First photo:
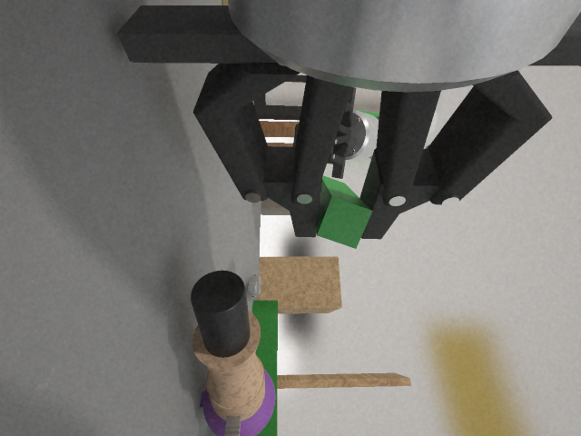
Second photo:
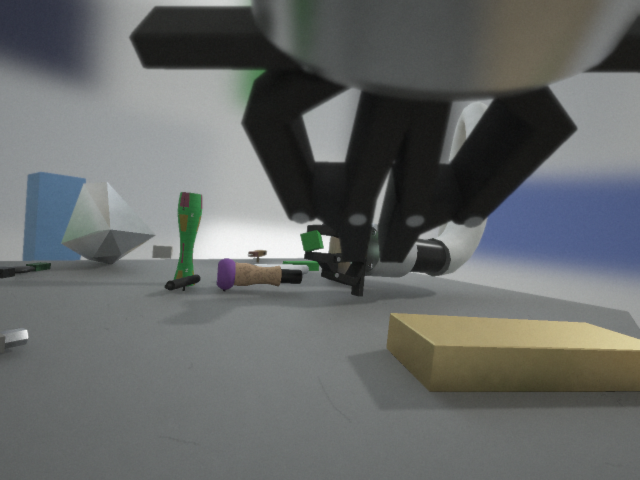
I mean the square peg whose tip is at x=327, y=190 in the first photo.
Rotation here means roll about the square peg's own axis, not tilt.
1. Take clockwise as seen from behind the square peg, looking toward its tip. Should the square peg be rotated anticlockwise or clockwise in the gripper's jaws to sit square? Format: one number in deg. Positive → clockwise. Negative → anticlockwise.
-18
